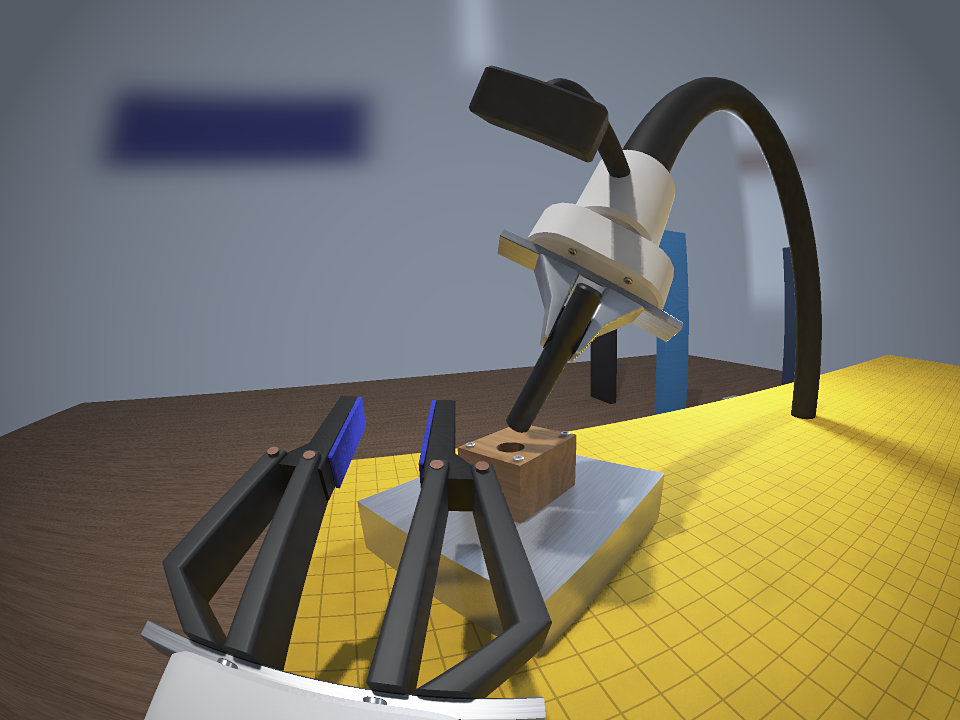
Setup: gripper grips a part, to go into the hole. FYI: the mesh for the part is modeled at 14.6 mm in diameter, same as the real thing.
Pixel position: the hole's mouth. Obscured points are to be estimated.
x=510, y=447

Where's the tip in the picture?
x=516, y=426

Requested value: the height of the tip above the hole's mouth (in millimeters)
13.6 mm

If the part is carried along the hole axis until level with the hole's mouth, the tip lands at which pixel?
x=516, y=447

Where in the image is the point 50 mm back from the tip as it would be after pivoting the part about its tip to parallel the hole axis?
x=514, y=340

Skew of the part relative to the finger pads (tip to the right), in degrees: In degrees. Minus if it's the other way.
0

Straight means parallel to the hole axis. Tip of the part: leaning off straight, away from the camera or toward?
Away

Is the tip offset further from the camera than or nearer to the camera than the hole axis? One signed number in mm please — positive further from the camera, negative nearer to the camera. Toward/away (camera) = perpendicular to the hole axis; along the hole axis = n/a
-1.2

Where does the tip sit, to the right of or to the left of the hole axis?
right

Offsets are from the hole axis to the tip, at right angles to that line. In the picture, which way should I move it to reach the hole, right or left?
left

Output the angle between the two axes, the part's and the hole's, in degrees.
30°
